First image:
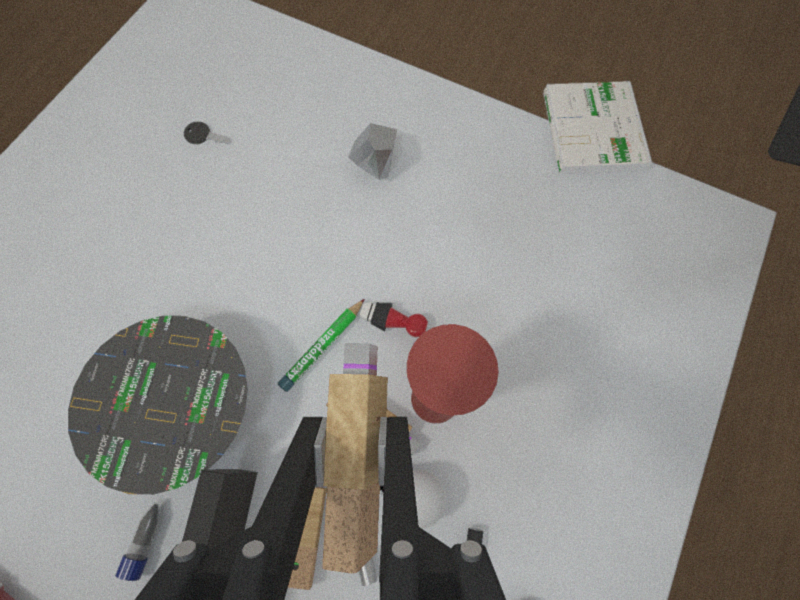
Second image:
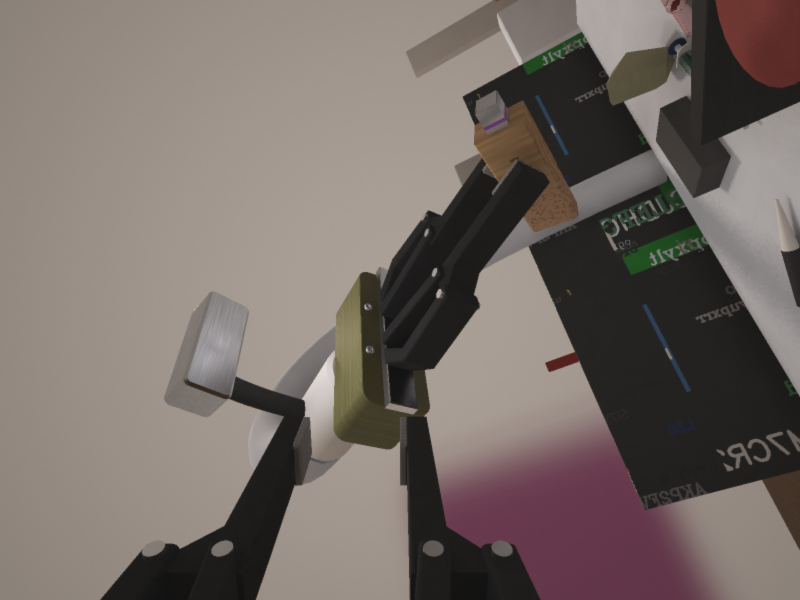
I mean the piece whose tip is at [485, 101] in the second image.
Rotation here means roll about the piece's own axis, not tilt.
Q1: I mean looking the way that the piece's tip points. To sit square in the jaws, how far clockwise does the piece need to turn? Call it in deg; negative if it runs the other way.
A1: 16
